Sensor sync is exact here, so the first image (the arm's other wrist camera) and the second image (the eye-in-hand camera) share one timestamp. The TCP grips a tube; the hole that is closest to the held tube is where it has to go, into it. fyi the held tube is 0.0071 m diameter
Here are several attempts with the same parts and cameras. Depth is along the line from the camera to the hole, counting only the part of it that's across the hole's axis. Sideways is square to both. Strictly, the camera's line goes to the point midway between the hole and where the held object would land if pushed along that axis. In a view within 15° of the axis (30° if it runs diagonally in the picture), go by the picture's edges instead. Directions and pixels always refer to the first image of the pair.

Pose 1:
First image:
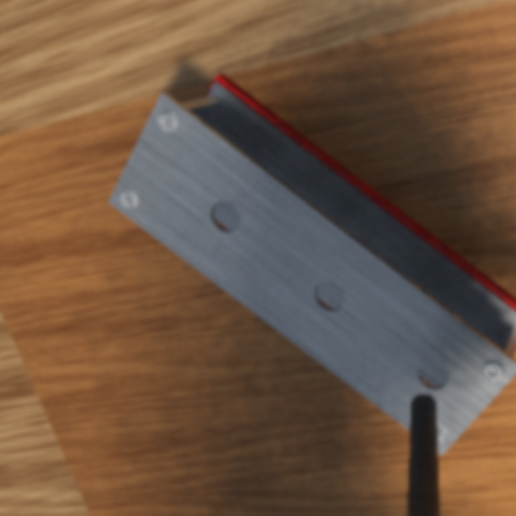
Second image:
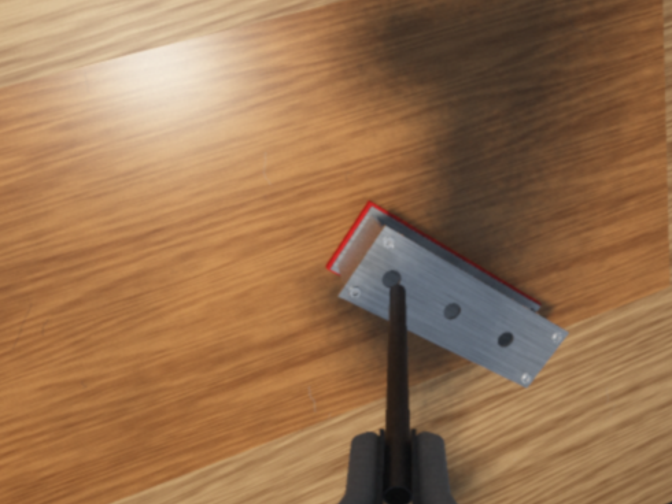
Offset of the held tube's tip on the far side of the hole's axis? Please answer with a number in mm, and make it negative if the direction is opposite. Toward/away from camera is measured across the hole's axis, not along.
+0.9
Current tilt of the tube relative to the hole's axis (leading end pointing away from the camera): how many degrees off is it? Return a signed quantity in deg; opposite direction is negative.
+7
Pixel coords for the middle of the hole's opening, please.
[433, 375]
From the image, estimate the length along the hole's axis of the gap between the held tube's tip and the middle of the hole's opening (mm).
15.2 mm

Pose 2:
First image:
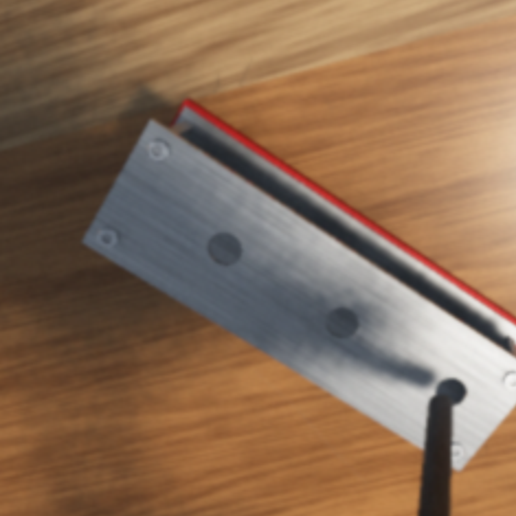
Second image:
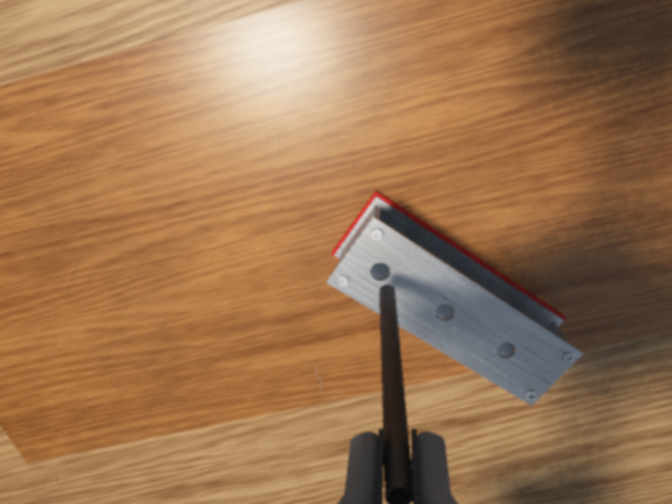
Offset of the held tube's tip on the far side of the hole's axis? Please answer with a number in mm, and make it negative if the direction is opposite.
-3.1
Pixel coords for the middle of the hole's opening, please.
[451, 392]
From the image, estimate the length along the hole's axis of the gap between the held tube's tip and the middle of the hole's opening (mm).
13.4 mm

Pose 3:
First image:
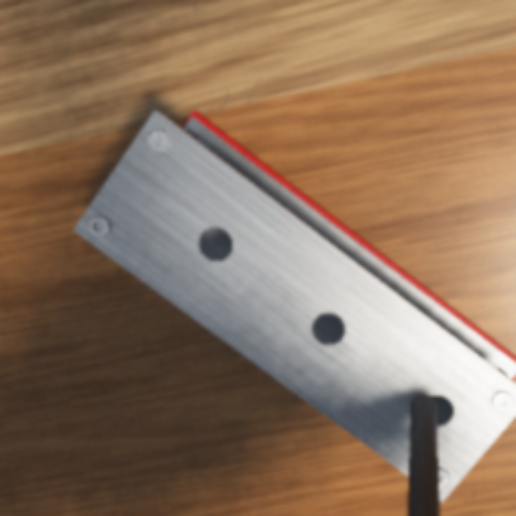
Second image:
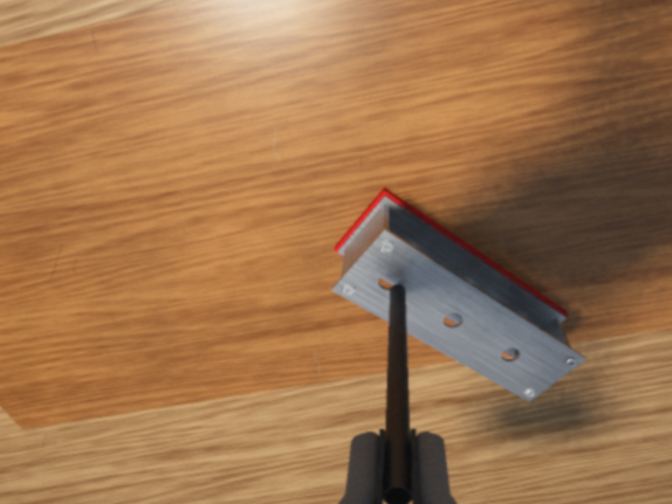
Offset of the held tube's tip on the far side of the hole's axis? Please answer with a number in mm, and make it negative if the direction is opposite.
-2.5
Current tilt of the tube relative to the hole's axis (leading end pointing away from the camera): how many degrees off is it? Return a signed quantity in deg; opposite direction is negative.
-10
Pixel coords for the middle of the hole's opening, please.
[437, 410]
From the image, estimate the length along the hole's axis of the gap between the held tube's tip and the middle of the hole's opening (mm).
3.3 mm

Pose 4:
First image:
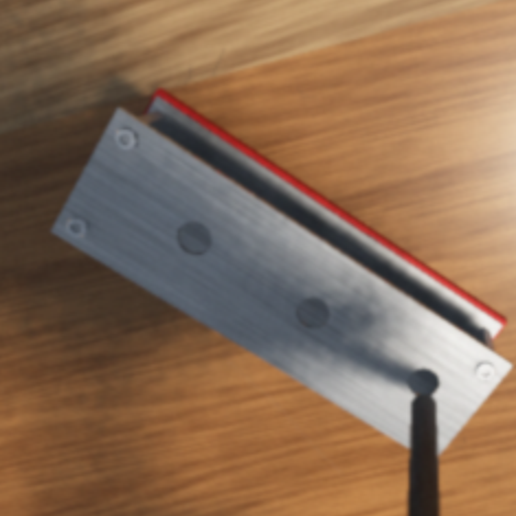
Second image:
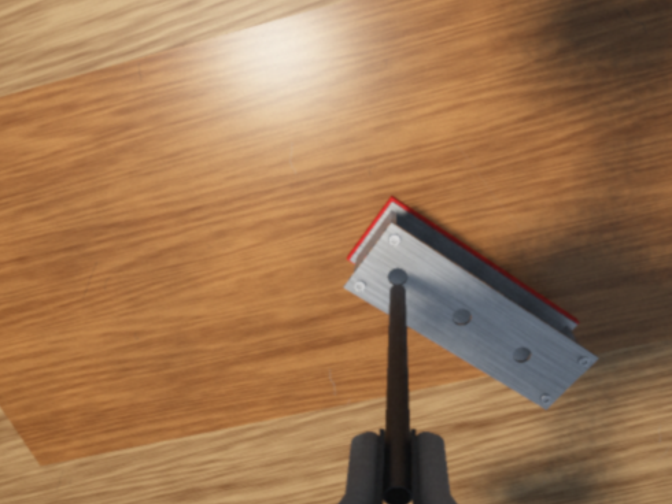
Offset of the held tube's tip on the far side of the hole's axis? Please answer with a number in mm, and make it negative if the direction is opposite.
0.0
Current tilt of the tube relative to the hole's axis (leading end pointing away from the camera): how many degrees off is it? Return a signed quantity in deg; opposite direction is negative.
0
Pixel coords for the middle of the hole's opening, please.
[423, 382]
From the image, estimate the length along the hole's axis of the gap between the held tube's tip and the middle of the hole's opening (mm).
13.6 mm

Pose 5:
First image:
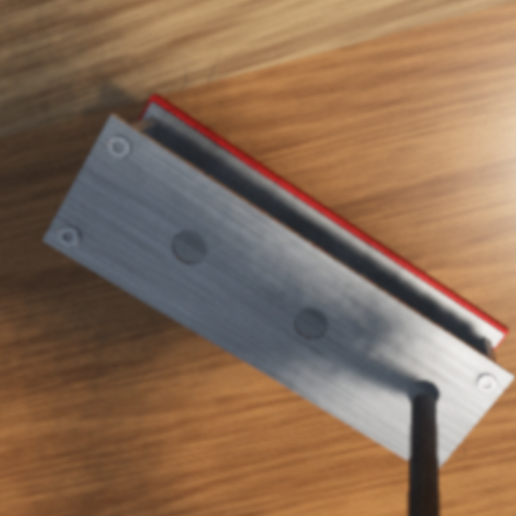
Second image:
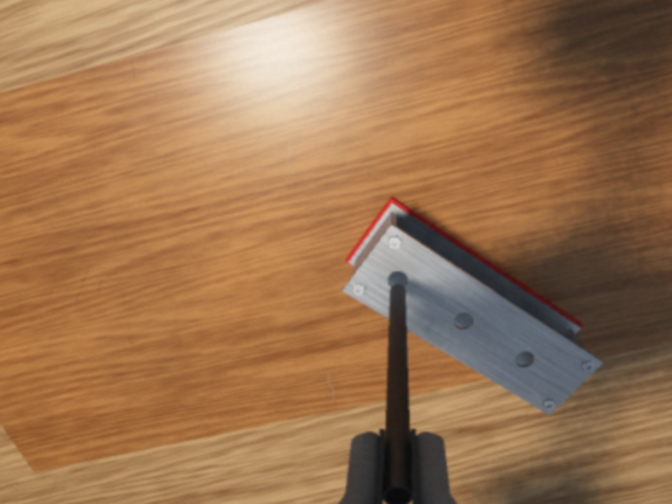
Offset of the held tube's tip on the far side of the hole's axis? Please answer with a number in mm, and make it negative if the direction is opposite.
-1.1
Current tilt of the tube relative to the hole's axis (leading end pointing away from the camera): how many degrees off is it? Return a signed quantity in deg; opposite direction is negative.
0
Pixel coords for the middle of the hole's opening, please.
[423, 394]
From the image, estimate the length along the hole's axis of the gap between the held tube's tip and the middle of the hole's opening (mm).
8.4 mm

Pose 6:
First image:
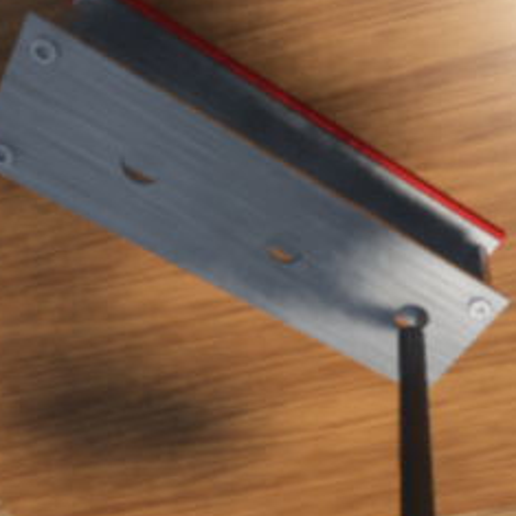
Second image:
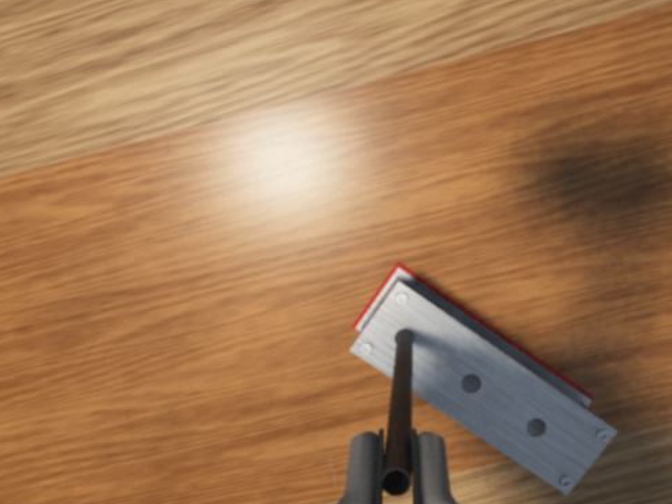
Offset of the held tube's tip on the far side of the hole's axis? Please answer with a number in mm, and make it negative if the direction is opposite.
+2.1
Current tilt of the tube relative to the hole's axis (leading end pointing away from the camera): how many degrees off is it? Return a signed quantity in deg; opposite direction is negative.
-1
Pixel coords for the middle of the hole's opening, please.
[411, 318]
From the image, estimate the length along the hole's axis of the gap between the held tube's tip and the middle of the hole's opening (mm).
4.8 mm
